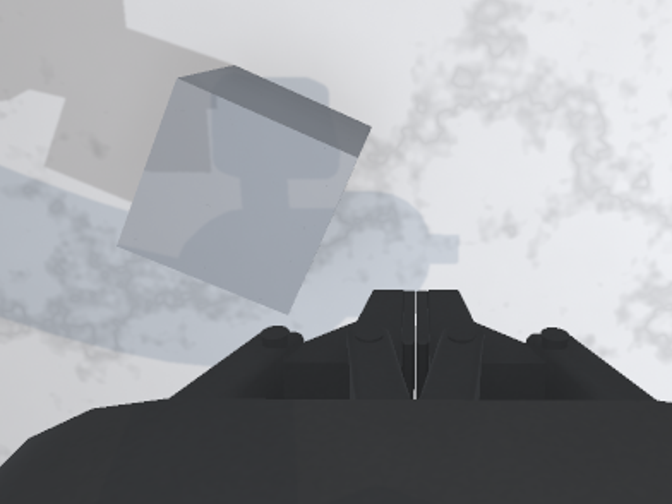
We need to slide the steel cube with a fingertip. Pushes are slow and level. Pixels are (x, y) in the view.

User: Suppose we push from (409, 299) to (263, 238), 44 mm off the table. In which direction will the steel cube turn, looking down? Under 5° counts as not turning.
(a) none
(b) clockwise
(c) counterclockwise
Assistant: b
